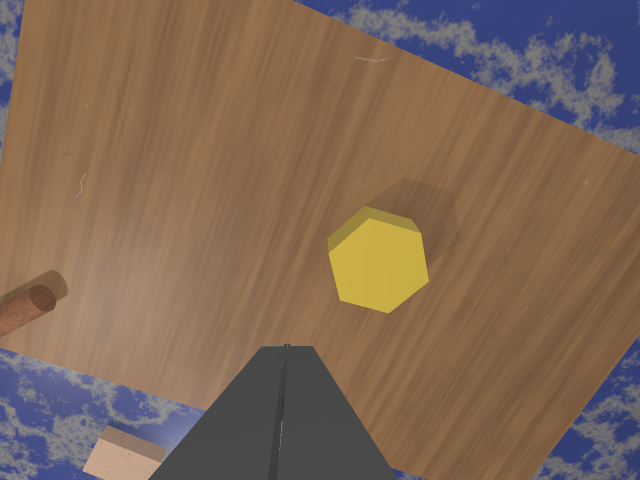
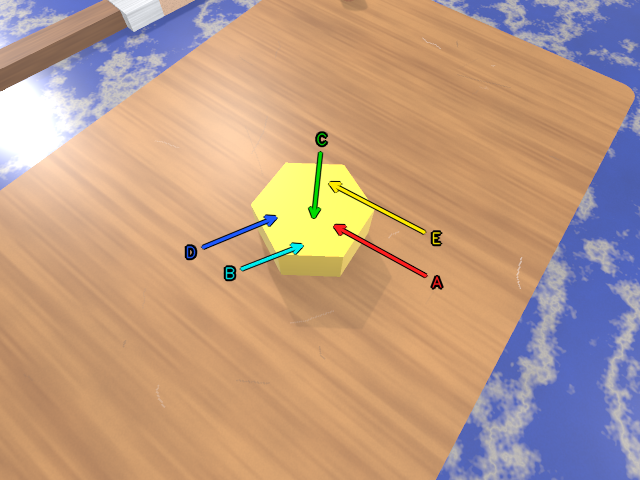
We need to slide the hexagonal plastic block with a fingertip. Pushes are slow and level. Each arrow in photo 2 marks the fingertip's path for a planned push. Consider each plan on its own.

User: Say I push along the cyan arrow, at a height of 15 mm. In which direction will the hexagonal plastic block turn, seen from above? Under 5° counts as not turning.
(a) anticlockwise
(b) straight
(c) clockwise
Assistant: a

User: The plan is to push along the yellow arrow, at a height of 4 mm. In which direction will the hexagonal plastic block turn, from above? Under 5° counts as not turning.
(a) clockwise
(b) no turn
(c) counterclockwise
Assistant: c
